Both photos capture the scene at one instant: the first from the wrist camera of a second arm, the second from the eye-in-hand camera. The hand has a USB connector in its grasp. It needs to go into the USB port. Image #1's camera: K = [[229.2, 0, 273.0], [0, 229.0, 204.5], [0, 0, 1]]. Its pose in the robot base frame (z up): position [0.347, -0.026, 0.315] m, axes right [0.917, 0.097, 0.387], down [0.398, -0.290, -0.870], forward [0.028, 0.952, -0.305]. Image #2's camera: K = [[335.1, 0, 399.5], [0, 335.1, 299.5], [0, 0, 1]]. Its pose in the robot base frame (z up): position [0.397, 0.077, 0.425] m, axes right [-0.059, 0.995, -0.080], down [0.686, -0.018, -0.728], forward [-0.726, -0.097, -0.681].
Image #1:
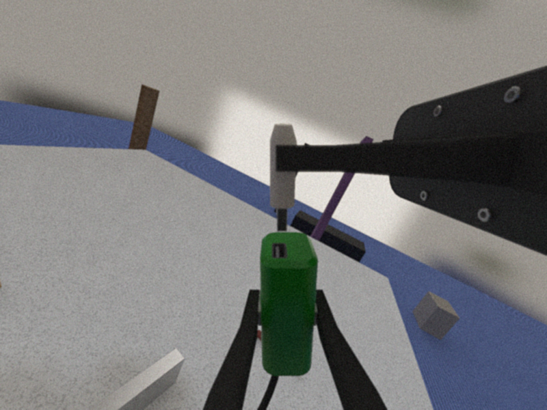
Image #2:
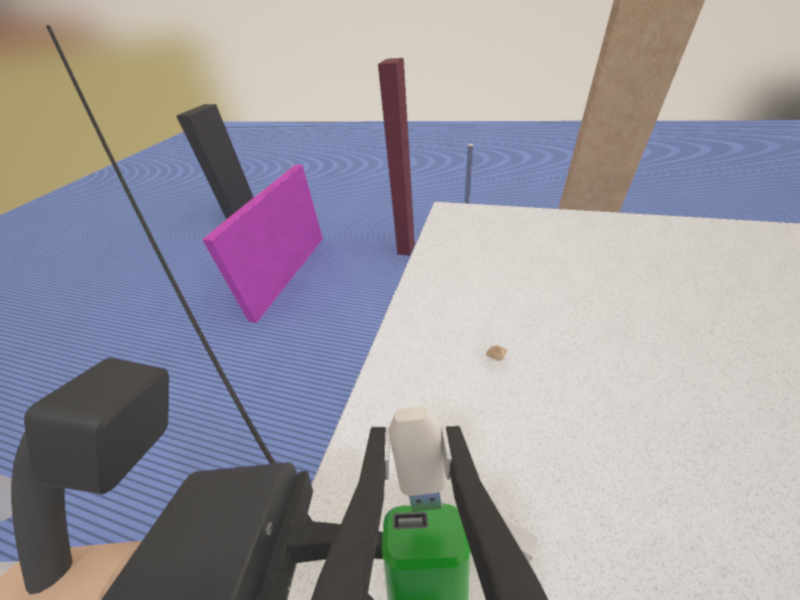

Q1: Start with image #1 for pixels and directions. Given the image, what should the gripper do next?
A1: Swing the USB connector's tail end 6 deg further from the camera, pivoting on its tip. Shift the USB connector 0.9 mm to the left and 6.8 mm nearer to the camera. Then push it straight in.

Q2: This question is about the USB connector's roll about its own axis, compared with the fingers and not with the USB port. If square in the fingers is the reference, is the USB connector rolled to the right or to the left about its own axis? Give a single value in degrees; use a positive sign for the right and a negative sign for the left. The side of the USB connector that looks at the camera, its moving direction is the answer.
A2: 0
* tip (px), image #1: (281, 225)
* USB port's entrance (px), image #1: (279, 250)
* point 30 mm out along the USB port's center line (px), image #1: (279, 184)
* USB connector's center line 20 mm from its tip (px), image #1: (282, 184)
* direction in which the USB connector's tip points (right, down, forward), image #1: [0.00, 0.92, 0.39]
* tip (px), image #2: (426, 505)
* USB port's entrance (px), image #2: (410, 520)
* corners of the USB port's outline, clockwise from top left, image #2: (394, 515), (425, 513), (426, 526), (394, 527)
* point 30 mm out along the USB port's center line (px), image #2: (407, 463)
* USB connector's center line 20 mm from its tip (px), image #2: (420, 466)
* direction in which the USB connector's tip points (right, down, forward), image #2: [0.15, 0.93, 0.34]
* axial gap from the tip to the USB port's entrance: 9.2 mm
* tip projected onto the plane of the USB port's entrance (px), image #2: (427, 522)
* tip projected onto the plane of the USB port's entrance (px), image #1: (281, 243)
